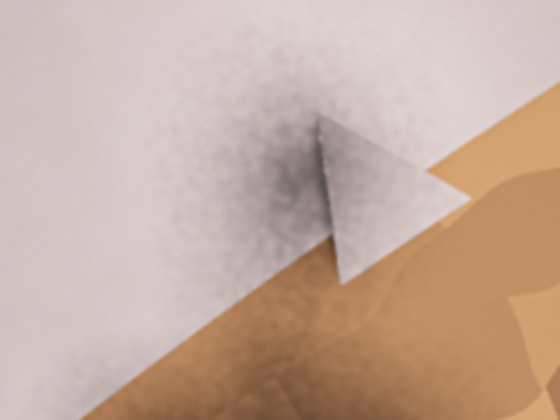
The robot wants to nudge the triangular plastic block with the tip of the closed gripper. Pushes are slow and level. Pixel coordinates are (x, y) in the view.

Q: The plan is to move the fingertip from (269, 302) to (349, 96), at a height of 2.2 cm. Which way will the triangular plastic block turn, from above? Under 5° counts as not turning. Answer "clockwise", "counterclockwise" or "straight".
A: clockwise
